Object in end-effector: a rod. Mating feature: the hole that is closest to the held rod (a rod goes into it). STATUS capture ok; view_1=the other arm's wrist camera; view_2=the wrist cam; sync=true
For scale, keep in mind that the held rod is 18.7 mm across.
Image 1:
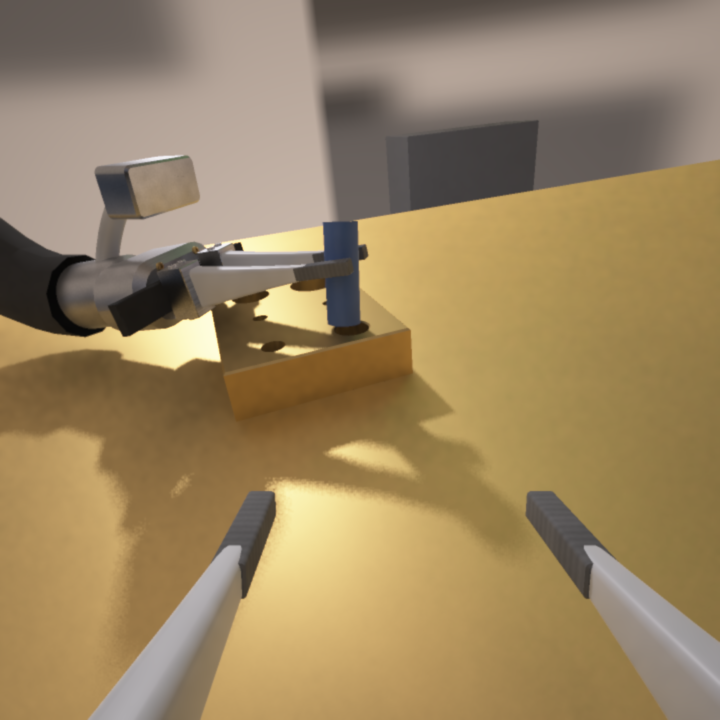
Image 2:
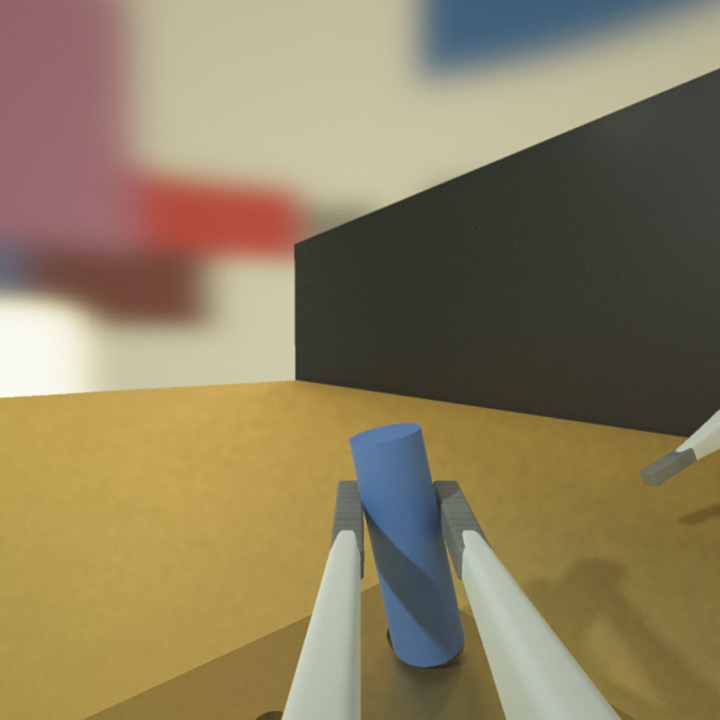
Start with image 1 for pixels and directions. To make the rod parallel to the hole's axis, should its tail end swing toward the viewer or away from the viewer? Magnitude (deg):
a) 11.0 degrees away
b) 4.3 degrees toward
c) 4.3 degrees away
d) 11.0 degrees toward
d
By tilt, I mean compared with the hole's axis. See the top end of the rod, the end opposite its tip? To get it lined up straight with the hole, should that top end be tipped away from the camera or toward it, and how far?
Toward the camera, 11.0 degrees.
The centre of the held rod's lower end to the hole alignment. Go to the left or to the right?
right
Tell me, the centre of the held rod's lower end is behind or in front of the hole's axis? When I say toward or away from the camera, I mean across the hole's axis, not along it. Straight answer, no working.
behind
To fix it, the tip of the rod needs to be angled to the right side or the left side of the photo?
It needs to be angled to the right side.
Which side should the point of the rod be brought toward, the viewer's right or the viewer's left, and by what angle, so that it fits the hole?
The viewer's right, 4.8°
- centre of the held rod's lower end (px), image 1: (343, 322)
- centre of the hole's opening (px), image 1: (352, 327)
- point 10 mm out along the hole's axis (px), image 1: (350, 311)
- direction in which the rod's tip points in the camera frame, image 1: [0.02, 0.96, 0.29]
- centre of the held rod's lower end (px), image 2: (427, 638)
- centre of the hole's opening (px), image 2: (425, 636)
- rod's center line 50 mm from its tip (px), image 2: (388, 450)
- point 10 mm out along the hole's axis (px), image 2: (425, 600)
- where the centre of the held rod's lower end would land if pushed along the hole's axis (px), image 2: (427, 648)
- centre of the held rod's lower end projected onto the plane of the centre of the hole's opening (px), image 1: (344, 327)
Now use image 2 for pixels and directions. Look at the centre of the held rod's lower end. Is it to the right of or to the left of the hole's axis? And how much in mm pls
right, 0.8 mm
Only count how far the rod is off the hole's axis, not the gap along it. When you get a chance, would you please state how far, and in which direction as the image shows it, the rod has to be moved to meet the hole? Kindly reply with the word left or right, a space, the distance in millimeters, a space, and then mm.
left 0.8 mm
